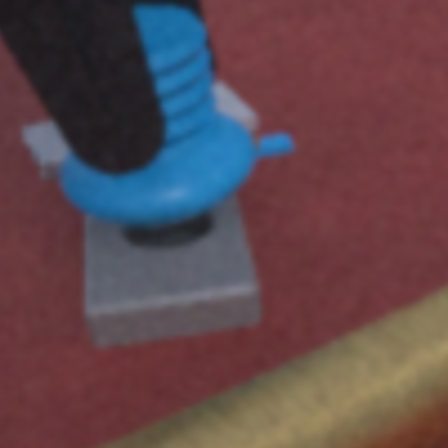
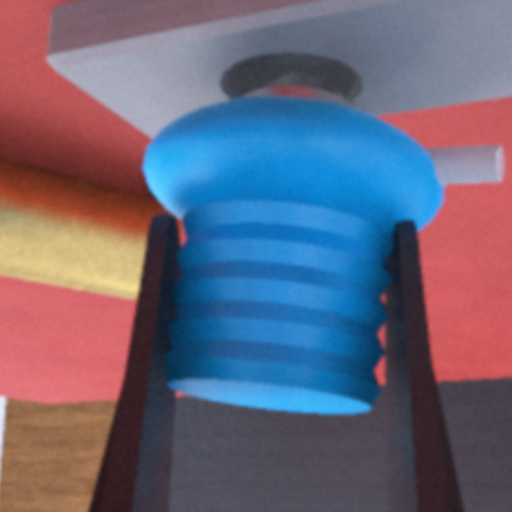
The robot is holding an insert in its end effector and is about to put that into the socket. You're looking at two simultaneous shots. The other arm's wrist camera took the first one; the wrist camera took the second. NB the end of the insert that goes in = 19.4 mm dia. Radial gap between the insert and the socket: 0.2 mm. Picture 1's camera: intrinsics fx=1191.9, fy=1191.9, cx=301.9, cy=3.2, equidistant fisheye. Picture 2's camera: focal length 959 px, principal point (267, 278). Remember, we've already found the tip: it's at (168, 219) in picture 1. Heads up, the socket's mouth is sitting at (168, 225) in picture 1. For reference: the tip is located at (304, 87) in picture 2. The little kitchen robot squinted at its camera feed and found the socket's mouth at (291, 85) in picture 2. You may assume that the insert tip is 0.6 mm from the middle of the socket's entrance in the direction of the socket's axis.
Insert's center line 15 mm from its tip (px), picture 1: (157, 163)
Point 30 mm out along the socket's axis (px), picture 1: (149, 104)
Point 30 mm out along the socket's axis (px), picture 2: (287, 278)
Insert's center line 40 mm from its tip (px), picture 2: (274, 349)
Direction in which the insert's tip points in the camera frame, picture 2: [0.11, -0.96, 0.24]
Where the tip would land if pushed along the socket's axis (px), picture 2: (304, 84)
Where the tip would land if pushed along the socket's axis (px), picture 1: (169, 221)
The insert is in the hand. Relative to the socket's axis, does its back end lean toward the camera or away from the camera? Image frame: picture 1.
Toward
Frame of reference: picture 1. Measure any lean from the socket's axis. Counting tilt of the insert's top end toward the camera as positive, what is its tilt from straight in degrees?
5°
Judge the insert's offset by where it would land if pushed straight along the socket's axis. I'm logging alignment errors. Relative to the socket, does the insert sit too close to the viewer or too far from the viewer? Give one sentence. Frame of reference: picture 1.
It sits too far from the viewer.
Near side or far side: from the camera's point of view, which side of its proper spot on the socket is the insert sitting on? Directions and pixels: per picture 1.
Far side
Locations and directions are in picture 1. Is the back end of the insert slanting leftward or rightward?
It slants leftward.
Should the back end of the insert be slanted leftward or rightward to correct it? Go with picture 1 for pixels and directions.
It should be slanted rightward.
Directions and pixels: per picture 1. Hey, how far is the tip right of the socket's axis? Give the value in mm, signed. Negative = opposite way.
0.3
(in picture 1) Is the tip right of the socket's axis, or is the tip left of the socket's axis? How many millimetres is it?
Right, 0.3 mm
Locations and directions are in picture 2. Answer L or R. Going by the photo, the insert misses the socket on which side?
R
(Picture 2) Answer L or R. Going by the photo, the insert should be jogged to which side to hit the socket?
L
